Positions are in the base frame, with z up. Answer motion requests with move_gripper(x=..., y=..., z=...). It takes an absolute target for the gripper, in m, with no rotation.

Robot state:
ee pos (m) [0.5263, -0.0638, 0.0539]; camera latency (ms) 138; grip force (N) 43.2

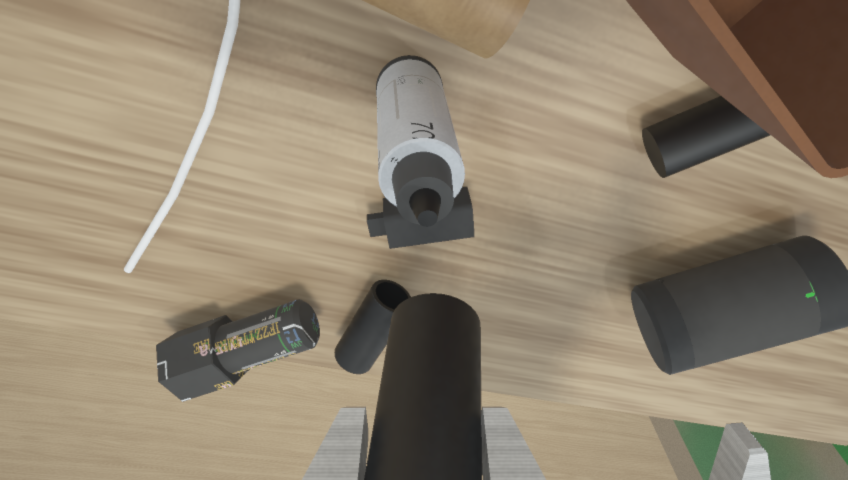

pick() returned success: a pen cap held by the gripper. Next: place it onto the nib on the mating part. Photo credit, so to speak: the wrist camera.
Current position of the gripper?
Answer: [0.5263, -0.0638, 0.0539]

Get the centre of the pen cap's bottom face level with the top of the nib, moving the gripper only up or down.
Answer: move_gripper(x=0.5263, y=-0.0638, z=0.0346)
